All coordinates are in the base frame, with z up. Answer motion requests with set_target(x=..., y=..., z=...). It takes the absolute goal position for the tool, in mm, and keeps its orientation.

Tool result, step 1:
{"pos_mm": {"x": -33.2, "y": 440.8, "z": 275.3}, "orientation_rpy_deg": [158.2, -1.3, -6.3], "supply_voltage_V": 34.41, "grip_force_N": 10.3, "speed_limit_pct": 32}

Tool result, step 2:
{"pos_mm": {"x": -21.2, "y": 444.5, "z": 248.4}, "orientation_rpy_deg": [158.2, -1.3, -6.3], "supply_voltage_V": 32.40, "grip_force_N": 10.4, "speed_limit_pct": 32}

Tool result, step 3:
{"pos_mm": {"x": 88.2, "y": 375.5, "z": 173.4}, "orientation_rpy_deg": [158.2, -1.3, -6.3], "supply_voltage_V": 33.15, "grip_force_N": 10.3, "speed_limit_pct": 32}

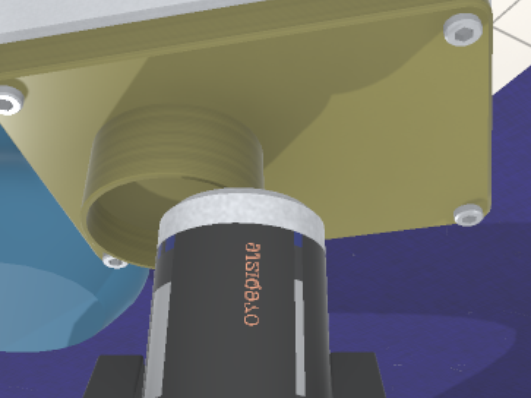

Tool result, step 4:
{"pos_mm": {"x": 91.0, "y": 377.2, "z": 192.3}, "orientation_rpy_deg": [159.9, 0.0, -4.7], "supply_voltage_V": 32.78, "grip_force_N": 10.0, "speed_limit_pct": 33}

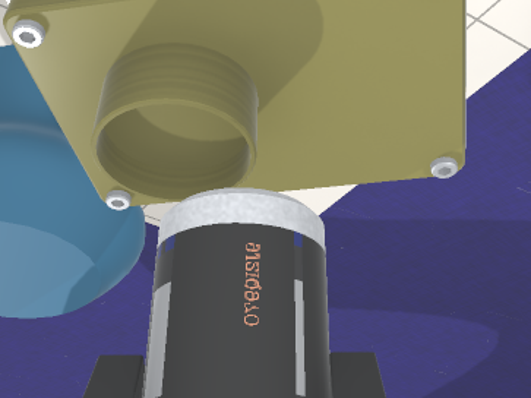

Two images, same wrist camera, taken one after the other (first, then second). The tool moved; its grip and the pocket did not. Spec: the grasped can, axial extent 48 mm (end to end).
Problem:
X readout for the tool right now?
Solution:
91.0
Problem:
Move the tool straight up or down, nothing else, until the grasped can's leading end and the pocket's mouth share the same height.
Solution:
set_target(x=91.0, y=377.2, z=170.1)
